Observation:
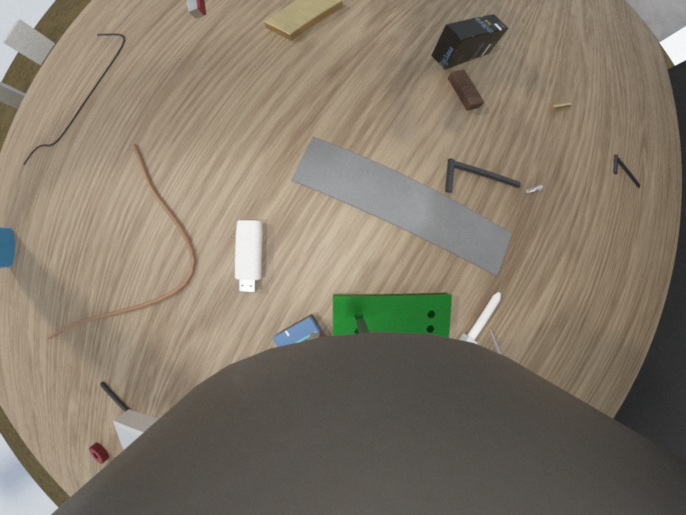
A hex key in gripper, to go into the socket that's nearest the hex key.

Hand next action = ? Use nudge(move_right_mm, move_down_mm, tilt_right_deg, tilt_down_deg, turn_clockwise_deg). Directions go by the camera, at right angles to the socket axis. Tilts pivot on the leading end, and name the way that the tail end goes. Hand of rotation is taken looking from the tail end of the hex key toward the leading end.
nudge(-0.1, 0.0, 0, 0, 0)
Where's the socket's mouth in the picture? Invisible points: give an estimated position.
[359, 316]
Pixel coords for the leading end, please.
[360, 322]
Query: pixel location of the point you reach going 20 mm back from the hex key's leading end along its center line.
[363, 332]
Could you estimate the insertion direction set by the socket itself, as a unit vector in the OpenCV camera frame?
[0.00, -0.03, 1.00]
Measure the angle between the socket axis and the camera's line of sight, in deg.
14°
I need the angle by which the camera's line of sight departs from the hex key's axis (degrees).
16°
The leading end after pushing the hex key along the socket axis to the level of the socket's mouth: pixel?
[359, 316]
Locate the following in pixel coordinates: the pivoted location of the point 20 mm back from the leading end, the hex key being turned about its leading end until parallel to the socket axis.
[363, 332]
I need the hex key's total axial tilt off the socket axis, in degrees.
0°
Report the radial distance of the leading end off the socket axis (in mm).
0 mm
